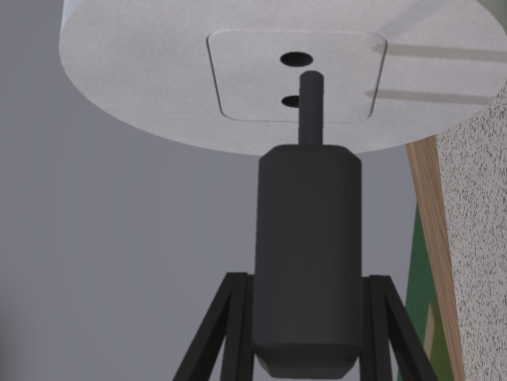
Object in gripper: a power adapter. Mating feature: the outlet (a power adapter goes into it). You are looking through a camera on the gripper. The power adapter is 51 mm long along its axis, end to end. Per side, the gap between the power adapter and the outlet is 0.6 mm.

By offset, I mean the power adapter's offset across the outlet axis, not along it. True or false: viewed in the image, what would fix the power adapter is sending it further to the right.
False

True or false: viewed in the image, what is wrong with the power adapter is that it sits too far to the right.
True

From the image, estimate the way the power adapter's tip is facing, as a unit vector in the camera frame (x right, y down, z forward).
[0.03, -0.96, 0.29]

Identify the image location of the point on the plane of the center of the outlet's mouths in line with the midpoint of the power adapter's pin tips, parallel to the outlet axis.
(311, 68)

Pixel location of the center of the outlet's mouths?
(296, 81)

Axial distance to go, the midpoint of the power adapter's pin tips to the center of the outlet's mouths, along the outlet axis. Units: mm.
6.1 mm

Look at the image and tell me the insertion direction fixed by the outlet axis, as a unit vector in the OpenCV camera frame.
[0.03, -0.96, 0.29]

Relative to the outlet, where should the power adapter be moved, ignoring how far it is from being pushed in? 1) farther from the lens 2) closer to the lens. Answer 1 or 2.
1

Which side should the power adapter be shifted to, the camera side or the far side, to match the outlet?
The far side, 6.1 mm.

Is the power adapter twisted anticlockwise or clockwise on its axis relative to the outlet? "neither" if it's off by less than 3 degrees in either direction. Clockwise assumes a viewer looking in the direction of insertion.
neither

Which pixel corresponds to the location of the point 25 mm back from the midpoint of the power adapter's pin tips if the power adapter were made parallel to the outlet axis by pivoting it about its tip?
(309, 222)

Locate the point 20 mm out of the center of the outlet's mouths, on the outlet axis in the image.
(294, 176)

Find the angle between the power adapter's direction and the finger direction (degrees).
33

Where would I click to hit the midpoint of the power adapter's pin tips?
(311, 96)
